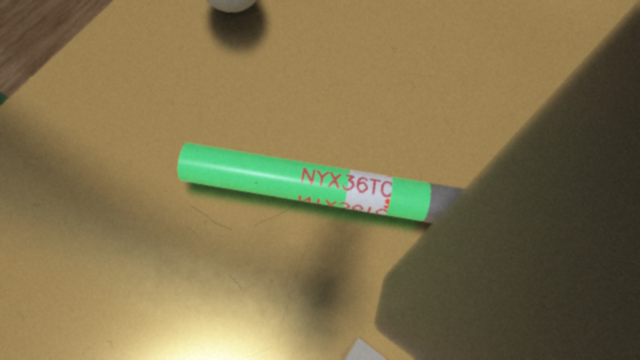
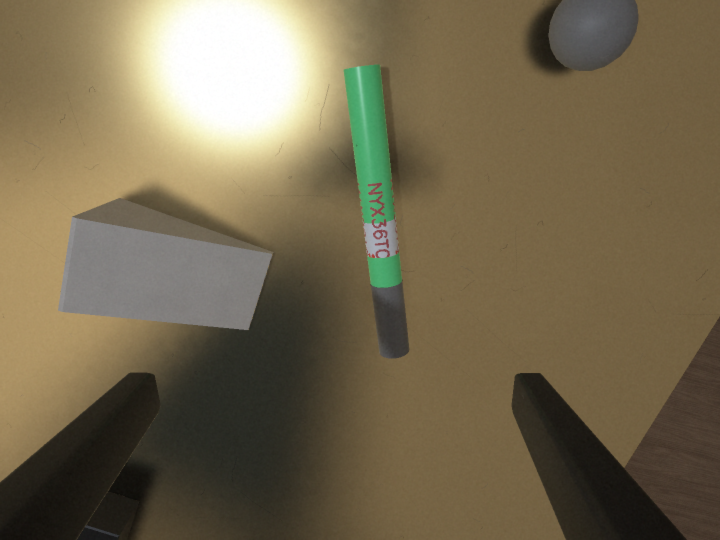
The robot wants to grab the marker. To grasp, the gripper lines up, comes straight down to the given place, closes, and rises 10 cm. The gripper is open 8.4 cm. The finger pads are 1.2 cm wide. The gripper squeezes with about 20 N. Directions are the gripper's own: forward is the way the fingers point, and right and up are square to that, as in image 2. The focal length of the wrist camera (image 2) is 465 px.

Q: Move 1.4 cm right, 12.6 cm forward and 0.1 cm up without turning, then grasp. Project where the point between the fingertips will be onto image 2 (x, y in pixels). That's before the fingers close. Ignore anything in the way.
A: [383, 235]

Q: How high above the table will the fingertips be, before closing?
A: 0.8 cm

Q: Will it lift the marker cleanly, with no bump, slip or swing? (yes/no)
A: yes

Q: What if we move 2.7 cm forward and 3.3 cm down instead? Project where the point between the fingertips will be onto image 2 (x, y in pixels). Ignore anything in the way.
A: [344, 428]

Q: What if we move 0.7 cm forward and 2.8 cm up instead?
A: [331, 270]

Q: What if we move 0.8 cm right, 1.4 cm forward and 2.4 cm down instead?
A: [369, 434]

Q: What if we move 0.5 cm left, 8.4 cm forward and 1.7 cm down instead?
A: [338, 306]
